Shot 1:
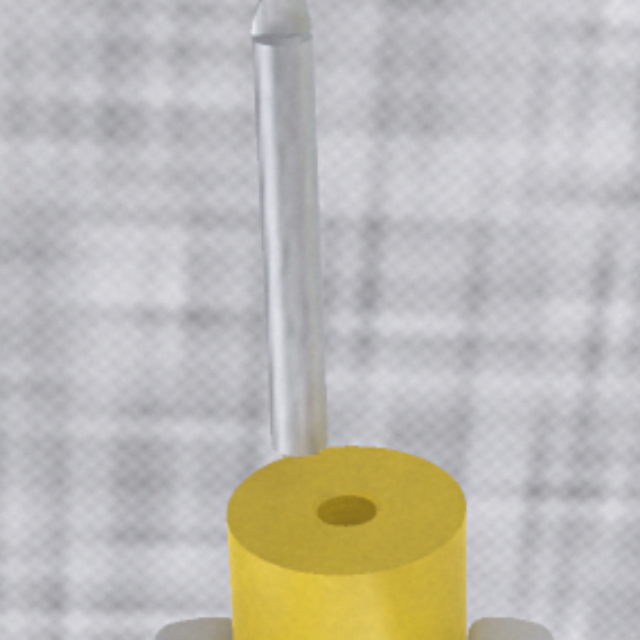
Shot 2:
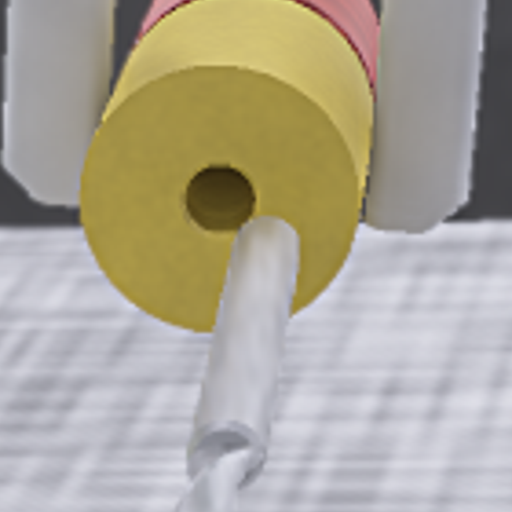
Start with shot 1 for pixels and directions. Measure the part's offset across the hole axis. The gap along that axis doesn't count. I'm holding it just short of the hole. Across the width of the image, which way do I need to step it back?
To the right.
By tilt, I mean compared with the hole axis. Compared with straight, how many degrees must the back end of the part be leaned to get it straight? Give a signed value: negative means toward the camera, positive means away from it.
-2°
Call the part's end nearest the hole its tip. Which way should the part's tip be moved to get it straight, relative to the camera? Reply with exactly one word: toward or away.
away
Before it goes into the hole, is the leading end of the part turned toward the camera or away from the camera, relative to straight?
toward
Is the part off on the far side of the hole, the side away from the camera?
Yes
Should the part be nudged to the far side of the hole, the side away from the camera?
No
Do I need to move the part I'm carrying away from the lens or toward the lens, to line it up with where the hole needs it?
I need to move it toward the lens.
